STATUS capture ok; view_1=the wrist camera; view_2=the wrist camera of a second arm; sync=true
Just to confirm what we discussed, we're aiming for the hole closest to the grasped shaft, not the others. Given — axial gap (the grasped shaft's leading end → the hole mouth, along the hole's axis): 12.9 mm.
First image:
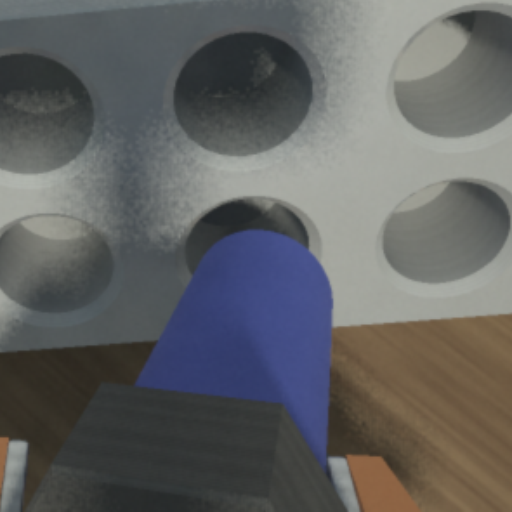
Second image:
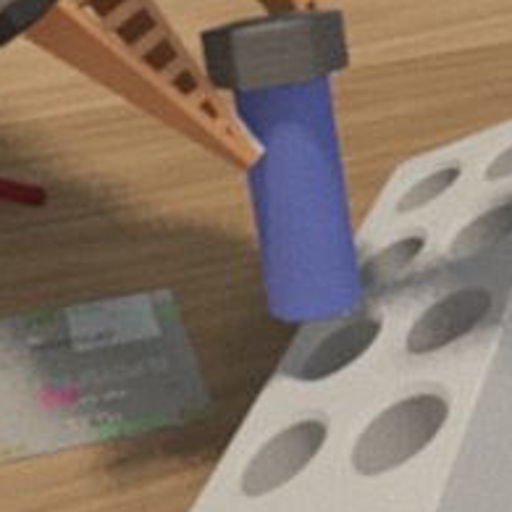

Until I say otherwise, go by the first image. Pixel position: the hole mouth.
(248, 257)
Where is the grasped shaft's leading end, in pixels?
(262, 293)
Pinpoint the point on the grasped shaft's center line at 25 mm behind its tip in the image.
(242, 362)
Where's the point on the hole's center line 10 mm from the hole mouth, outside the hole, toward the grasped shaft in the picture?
(257, 292)
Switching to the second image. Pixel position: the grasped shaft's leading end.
(316, 305)
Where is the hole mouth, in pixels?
(337, 344)
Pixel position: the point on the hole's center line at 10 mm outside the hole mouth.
(316, 315)
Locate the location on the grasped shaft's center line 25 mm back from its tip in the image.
(301, 212)
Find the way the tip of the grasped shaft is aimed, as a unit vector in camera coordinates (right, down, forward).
[0.16, 0.96, 0.22]
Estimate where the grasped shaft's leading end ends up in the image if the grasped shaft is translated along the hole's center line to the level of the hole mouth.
(343, 343)
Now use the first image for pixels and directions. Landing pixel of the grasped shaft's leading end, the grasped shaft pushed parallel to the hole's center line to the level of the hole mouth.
(249, 247)
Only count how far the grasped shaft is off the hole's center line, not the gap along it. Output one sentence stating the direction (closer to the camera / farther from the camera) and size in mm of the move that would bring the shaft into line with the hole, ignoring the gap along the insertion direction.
Move it 2 mm farther from the camera.
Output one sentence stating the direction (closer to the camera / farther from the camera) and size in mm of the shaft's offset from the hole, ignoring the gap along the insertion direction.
The shaft is 2 mm closer to the camera.
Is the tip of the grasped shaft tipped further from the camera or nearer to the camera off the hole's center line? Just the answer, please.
further
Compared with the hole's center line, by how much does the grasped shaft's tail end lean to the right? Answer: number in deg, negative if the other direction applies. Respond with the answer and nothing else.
-12
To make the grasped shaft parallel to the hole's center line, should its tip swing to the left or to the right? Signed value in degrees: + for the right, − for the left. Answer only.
-12
